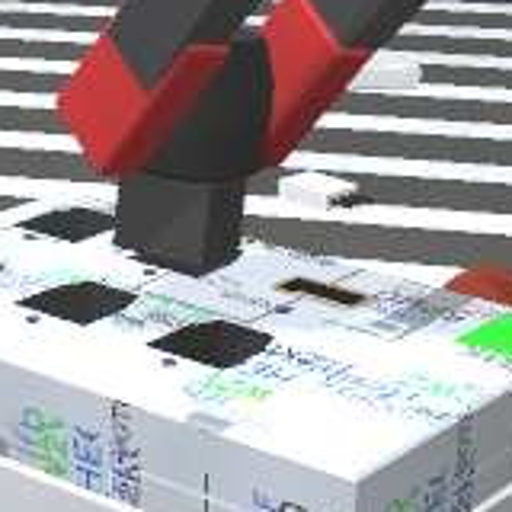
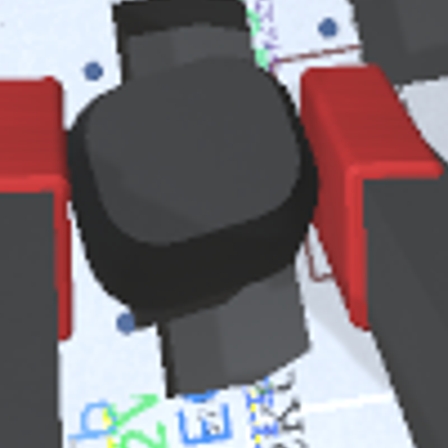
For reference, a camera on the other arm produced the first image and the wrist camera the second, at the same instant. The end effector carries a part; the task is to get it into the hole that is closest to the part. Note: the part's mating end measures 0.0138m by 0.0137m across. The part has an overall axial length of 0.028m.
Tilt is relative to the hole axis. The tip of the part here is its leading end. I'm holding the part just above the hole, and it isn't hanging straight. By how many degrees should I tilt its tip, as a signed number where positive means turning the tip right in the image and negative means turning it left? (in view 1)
6°
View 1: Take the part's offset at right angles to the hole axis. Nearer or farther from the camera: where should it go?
nearer
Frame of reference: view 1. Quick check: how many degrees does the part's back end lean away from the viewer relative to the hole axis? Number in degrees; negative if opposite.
5
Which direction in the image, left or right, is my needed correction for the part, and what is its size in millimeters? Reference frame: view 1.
Right, 4.4 mm
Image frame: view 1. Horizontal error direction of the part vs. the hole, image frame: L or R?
L
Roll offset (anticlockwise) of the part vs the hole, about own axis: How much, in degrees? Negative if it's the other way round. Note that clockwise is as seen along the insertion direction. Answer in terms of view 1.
9
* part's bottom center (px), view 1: (183, 249)
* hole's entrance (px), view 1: (215, 342)
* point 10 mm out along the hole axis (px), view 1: (216, 272)
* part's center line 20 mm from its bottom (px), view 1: (199, 98)
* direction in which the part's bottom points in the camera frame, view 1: [-0.12, 0.91, 0.39]
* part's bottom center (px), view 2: (186, 231)
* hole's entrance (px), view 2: (228, 306)
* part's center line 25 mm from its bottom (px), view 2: (191, 158)
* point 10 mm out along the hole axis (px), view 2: (216, 284)
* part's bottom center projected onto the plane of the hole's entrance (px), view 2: (202, 263)
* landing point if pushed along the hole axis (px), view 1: (183, 338)
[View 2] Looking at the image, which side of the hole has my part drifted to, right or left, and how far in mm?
Left, 2.2 mm
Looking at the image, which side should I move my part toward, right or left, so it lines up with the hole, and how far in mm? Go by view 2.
Right, 2.2 mm
